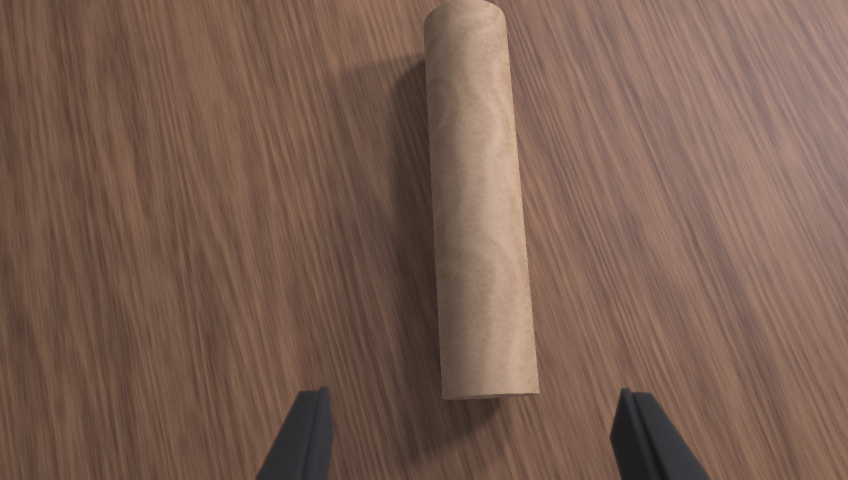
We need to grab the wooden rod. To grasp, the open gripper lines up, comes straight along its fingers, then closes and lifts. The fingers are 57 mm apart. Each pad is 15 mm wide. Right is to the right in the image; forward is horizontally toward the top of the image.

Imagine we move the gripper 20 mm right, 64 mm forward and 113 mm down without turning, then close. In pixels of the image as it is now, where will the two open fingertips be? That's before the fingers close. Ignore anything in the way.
(426, 250) and (570, 250)

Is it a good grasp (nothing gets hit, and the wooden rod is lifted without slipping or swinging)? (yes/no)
yes

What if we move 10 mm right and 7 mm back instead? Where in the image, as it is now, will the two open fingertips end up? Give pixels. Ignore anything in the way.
(379, 447) and (666, 449)

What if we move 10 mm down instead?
(337, 412) and (601, 413)

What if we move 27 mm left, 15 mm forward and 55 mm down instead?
(266, 361) and (464, 362)

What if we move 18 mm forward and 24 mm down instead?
(347, 338) and (580, 339)

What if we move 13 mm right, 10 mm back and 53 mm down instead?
(402, 452) and (610, 453)

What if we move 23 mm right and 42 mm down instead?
(439, 414) and (656, 415)

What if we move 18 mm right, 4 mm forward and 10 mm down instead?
(421, 391) and (681, 392)

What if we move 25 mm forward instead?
(336, 289) and (605, 291)
